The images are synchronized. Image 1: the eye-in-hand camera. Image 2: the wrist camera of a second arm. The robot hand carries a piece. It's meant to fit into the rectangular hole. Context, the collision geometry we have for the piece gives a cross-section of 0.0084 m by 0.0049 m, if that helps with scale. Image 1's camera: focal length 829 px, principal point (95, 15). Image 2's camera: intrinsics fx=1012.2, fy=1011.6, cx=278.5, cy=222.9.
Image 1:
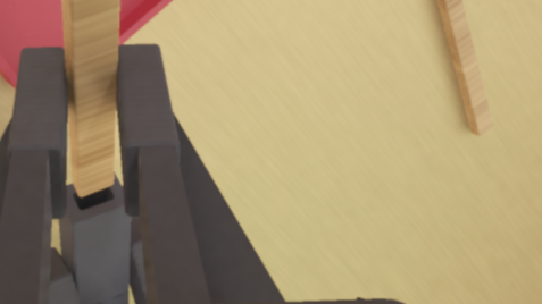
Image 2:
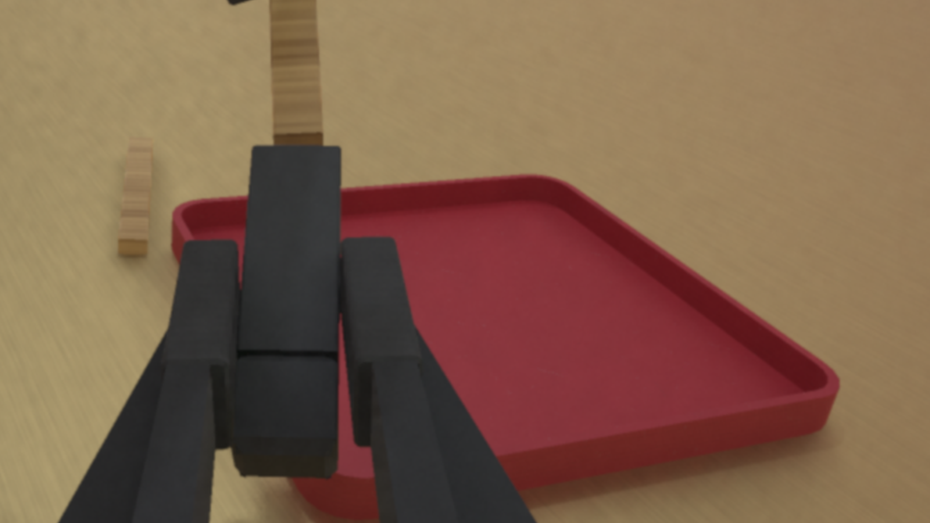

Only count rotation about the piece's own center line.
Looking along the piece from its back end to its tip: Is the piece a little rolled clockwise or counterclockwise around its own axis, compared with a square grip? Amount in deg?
21 degrees counterclockwise
